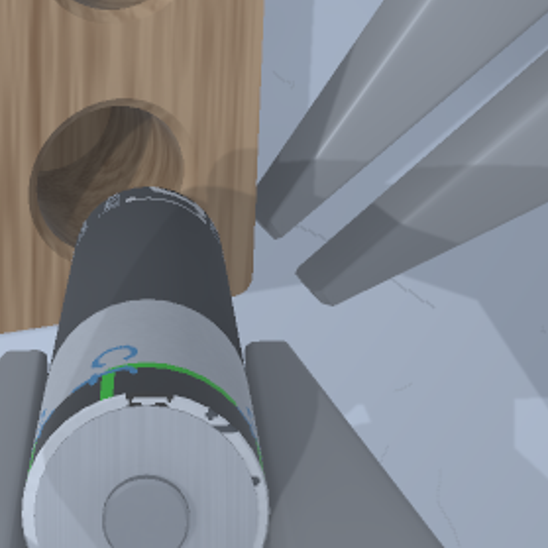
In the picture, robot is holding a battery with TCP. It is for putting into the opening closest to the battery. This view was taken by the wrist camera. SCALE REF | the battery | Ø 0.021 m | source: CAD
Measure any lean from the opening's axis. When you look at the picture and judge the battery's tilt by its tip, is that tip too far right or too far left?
The tip is too far right.

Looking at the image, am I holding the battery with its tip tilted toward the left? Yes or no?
No

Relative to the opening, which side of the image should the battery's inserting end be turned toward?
Left

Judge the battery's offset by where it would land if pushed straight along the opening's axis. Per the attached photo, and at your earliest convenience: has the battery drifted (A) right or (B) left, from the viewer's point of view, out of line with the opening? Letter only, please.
A

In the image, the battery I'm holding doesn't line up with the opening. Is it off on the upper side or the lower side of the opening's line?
lower

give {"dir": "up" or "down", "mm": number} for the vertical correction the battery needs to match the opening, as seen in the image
{"dir": "up", "mm": 7.0}

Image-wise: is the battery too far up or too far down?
Too far down

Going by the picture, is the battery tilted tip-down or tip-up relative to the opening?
tip-down

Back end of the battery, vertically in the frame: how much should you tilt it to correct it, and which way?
8.5°, down
